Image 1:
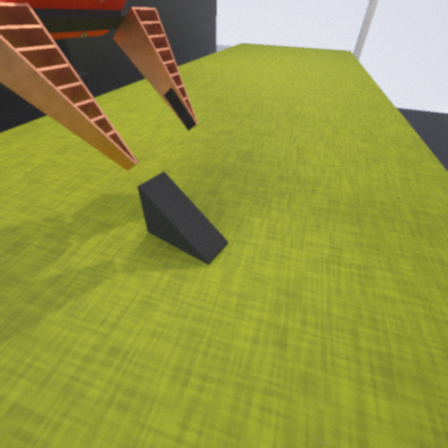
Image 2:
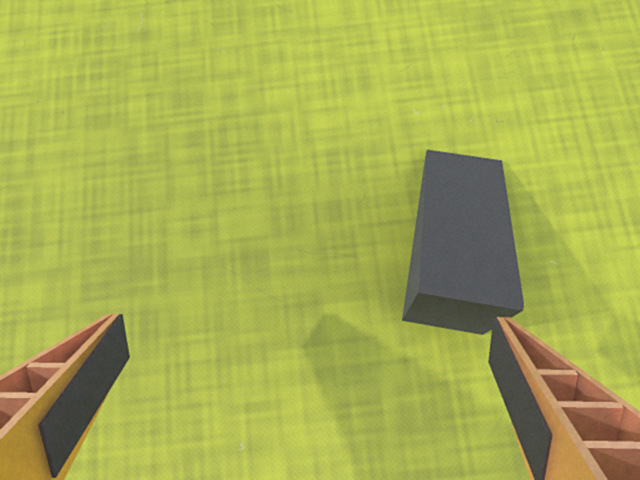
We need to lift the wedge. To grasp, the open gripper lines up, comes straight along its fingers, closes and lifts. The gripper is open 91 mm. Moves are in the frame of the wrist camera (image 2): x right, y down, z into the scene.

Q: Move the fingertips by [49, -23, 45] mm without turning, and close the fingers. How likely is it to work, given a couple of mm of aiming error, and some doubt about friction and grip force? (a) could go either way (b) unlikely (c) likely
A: c

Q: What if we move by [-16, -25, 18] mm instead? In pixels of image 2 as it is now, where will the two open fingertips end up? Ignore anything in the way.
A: [91, 238] and [411, 239]

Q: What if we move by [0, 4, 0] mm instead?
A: [126, 352] and [490, 356]

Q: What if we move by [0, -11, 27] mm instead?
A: [157, 283] and [462, 285]

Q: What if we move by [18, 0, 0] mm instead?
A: [197, 335] and [562, 340]
